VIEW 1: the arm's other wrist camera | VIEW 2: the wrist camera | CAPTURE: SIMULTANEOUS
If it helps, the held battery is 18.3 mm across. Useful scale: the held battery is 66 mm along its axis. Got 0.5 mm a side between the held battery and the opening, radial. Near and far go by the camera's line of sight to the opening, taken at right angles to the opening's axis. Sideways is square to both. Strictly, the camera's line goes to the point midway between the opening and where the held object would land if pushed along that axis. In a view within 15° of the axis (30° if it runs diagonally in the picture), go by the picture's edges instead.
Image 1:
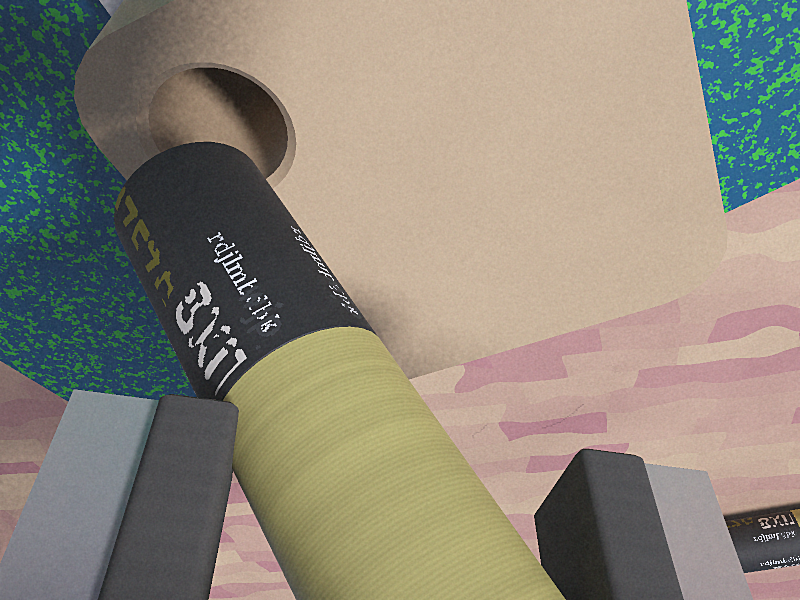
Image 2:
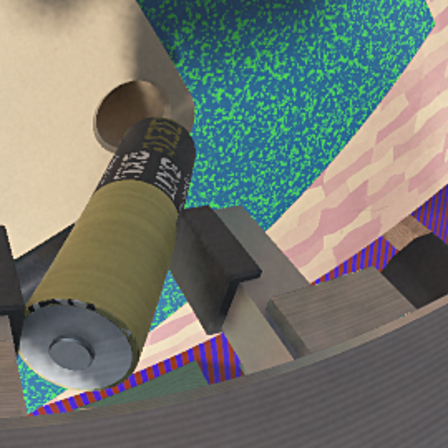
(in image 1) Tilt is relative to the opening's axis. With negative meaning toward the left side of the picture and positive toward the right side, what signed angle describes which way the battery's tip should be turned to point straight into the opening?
+31°

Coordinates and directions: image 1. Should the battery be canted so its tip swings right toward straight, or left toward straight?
Right

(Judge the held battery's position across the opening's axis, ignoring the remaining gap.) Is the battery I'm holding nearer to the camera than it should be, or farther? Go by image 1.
It's nearer than it should be.

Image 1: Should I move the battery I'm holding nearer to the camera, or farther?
I should move it farther.

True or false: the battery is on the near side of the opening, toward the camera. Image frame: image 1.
True
